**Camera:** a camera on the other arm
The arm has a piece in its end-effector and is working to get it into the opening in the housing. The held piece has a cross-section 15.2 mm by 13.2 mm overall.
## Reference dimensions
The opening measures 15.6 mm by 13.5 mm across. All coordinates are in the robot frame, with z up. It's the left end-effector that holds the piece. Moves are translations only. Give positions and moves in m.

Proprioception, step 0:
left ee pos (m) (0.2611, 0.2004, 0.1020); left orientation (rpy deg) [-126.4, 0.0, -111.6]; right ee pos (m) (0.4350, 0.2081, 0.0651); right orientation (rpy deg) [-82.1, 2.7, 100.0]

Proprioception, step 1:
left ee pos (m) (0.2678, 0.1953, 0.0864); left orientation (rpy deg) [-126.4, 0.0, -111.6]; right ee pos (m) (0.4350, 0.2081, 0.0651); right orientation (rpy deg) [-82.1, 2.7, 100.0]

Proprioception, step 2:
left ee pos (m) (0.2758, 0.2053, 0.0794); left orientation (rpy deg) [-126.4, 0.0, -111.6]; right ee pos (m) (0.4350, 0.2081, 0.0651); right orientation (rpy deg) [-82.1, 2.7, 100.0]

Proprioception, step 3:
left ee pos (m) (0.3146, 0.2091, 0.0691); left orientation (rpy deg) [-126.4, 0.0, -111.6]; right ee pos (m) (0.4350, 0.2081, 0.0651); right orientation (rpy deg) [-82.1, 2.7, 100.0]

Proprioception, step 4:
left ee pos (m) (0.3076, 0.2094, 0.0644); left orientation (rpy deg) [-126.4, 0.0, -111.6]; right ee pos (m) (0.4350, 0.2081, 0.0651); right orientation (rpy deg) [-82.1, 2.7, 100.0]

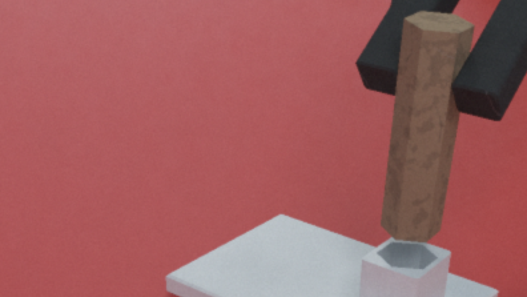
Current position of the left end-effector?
(0.3076, 0.2094, 0.0644)
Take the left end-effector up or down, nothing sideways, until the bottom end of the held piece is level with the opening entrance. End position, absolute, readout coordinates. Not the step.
(0.3076, 0.2094, 0.0588)
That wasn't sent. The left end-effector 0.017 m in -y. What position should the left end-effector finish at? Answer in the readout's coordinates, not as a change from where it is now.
(0.3076, 0.1924, 0.0644)
